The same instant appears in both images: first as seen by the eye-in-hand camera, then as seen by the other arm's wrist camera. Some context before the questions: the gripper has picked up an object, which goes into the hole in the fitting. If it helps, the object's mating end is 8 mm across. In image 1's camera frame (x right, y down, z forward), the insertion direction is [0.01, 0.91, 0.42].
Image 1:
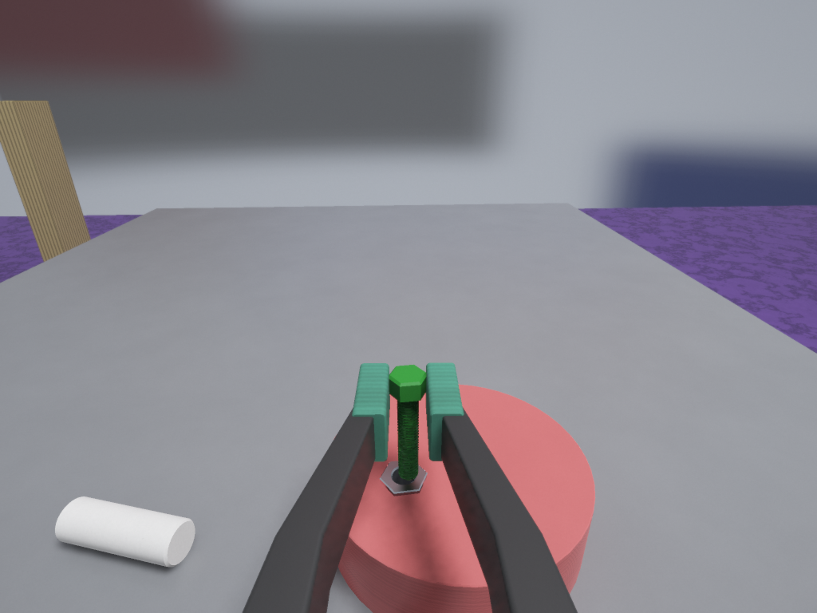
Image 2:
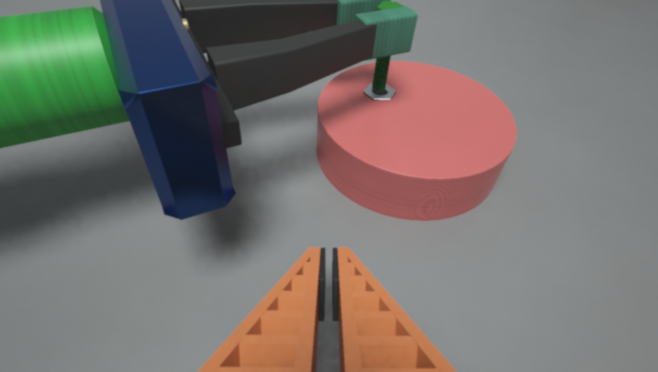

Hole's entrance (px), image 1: (403, 474)
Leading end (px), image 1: (408, 472)
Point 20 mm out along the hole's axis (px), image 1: (403, 435)
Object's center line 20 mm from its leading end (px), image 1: (408, 432)
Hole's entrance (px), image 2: (379, 90)
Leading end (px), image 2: (378, 87)
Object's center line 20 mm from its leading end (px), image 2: (383, 54)
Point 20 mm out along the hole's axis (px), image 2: (385, 58)
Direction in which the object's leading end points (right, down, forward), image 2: [-0.05, 0.70, 0.72]
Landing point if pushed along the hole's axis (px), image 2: (377, 93)
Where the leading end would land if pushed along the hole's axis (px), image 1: (408, 480)
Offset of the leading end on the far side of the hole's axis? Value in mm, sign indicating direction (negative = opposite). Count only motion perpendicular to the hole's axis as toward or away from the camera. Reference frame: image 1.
-2.7
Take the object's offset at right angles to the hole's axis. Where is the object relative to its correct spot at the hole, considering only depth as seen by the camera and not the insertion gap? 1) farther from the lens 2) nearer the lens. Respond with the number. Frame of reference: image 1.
2
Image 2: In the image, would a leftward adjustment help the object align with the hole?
No
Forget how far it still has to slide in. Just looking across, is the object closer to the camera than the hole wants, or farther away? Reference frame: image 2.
closer
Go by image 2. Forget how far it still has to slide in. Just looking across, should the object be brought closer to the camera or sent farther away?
farther away
